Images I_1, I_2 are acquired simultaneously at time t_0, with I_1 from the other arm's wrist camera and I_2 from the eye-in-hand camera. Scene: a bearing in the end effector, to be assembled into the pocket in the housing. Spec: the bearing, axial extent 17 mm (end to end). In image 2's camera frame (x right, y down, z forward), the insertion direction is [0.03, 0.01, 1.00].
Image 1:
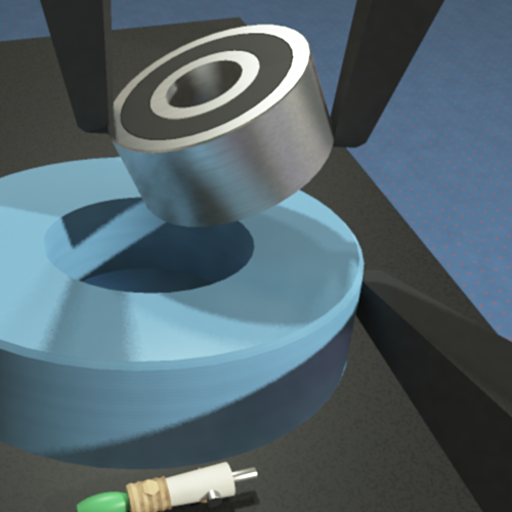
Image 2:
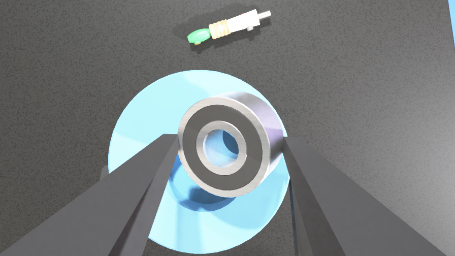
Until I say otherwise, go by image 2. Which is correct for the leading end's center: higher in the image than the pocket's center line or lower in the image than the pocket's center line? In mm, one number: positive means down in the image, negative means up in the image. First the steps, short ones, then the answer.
Leading end at (238, 137), pocket at (203, 168)
Gap along the axis ≈ 10.7 mm
Pushed straight in, it lands at (238, 137)
Its miss has a component of 31.3 px up in the image
Scale that way ≈ 2.3 px/mm
Offset = 31.3 / 2.3 = 13.6 mm
Answer: -13.6

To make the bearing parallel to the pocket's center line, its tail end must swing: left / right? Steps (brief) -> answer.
Leading end at (238, 137)
10 mm back along its center line: (228, 143)
If it were straight, that would be at (238, 138)
The difference has a component of 10.4 px left
At about 2.66 px/mm, that's 10.4 / 2.66 = 3.9 mm
Its tail end leans asin(3.9 / 10) = 23° that way, so its leading end points right
Answer: Right

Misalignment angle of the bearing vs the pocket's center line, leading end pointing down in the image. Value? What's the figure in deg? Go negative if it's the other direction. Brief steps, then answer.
Leading end at (238, 137)
10 mm back along its center line: (228, 143)
If it were straight, that would be at (238, 138)
The difference has a component of 5.8 px down in the image
At about 2.66 px/mm, that's 5.8 / 2.66 = 2.2 mm
Its tail end leans asin(2.2 / 10) = 13° that way, so its leading end points up in the image
Answer: -13

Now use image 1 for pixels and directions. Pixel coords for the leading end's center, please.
(233, 158)

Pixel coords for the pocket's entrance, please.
(148, 238)

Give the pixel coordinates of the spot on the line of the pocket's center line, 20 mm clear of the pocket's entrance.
(149, 131)

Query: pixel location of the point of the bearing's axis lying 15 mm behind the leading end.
(206, 91)

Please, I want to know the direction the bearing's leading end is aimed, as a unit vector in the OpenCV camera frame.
[0.40, 0.70, 0.60]

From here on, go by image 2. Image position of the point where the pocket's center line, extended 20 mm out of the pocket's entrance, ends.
(198, 174)

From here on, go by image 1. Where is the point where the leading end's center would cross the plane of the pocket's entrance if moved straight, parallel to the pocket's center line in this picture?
(229, 210)

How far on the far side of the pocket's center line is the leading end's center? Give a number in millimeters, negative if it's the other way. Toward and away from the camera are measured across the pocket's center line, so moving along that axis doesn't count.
13.9
